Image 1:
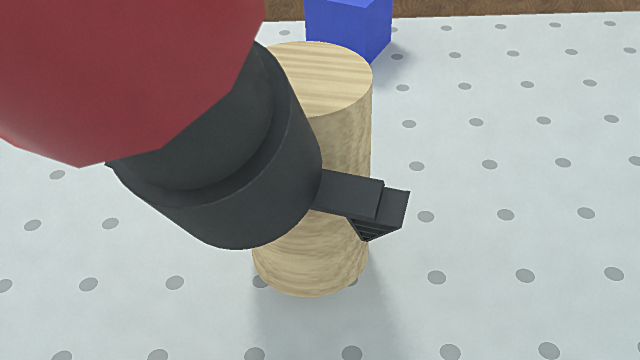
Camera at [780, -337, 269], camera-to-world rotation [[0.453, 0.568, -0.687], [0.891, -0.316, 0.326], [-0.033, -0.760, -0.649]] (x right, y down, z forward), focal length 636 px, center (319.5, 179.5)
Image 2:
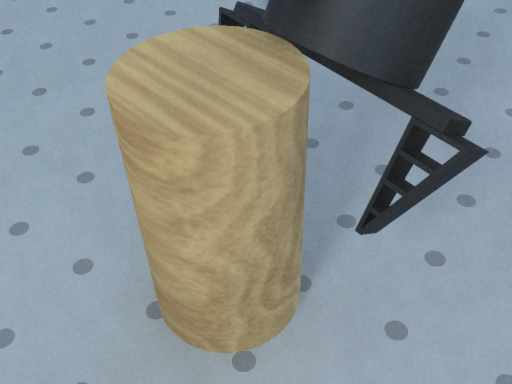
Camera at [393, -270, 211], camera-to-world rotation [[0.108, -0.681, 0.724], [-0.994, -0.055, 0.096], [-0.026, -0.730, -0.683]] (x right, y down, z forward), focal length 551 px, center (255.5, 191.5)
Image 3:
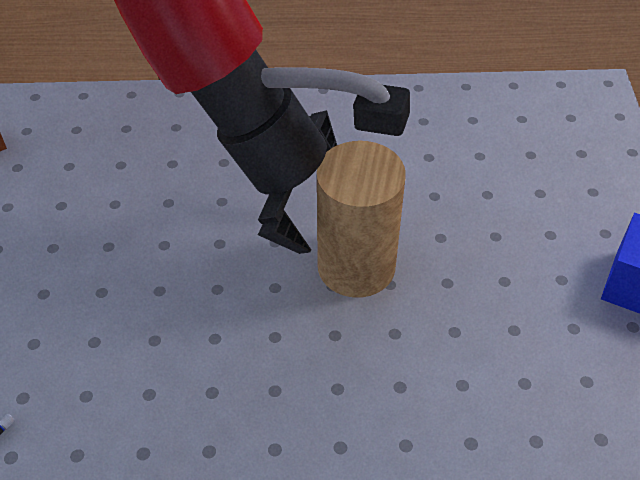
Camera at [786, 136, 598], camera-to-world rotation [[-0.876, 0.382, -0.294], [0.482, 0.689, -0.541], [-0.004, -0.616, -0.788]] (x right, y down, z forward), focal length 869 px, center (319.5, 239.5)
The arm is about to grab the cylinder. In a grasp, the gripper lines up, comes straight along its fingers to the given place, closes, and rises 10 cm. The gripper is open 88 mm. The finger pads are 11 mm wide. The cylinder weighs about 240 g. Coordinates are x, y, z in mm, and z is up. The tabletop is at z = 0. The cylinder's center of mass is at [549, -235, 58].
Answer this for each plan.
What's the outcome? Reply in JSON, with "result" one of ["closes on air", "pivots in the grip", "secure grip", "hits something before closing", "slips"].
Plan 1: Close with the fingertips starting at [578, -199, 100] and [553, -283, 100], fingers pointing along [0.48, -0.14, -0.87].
{"result": "secure grip"}
